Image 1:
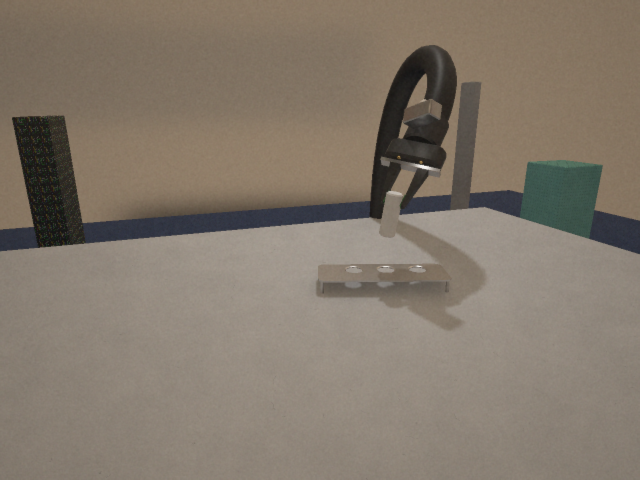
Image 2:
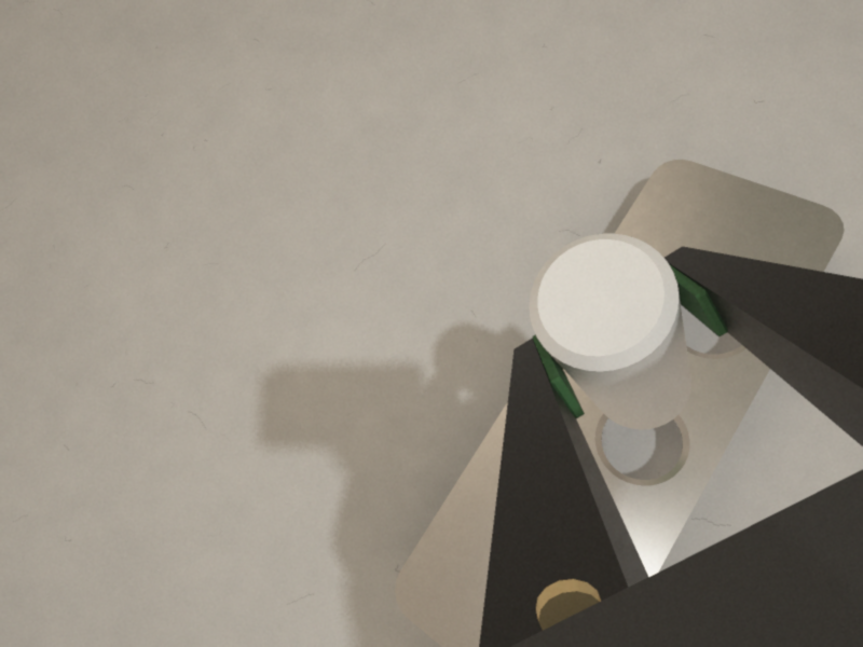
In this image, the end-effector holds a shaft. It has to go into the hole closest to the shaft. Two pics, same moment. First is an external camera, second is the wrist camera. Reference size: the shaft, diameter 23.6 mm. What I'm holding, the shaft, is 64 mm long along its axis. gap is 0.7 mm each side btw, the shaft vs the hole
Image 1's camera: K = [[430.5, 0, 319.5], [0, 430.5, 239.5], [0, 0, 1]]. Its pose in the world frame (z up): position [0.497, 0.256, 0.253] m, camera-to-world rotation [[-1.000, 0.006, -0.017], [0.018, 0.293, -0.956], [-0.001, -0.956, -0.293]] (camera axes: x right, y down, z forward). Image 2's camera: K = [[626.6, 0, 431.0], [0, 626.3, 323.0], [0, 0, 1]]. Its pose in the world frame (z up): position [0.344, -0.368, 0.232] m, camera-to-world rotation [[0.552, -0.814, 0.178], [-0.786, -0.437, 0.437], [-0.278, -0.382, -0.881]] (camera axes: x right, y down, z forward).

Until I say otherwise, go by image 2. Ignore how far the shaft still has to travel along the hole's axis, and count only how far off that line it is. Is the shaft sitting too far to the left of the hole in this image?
Yes
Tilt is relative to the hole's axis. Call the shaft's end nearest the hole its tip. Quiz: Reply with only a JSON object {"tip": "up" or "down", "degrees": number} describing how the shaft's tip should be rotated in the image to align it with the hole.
{"tip": "down", "degrees": 4.1}
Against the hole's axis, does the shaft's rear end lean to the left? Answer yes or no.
Yes
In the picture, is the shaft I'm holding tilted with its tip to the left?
No
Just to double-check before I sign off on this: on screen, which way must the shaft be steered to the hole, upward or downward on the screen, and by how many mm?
Downward, 2.5 mm
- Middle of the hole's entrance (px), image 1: (385, 269)
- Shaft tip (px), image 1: (386, 235)
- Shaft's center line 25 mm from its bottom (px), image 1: (389, 219)
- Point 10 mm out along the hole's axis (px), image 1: (386, 262)
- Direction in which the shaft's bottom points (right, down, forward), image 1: [-0.13, 0.93, 0.34]
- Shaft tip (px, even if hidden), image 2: (640, 383)
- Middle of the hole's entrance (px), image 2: (641, 439)
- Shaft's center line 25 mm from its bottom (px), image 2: (628, 357)
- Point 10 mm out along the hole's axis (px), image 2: (642, 432)
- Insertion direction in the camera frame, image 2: [0.28, 0.38, 0.88]
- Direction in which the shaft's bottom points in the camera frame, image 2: [0.39, 0.30, 0.87]
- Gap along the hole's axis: 53.7 mm
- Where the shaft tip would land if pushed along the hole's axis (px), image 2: (637, 432)
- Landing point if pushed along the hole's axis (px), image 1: (385, 269)
